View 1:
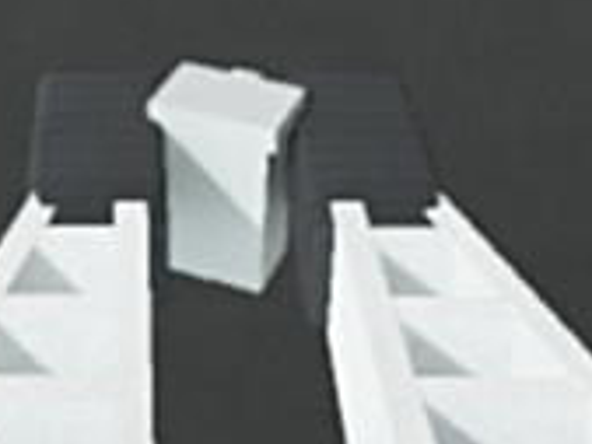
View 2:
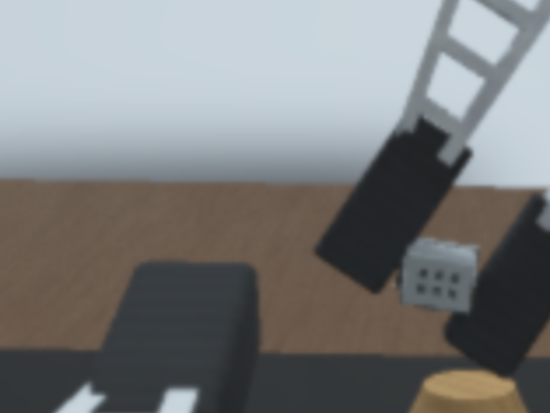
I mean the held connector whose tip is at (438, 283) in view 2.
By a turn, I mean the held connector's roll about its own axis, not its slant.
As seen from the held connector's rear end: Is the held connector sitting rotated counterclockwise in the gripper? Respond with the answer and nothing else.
no
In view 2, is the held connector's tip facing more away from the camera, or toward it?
toward
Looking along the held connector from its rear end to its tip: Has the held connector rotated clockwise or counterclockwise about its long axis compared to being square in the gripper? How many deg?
clockwise, 24 deg
